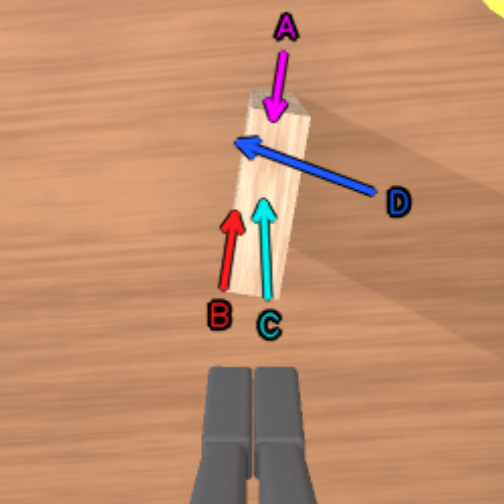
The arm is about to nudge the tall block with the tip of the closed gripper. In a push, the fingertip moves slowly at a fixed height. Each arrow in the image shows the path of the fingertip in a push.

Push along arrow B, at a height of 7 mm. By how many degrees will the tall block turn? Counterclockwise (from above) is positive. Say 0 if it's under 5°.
0
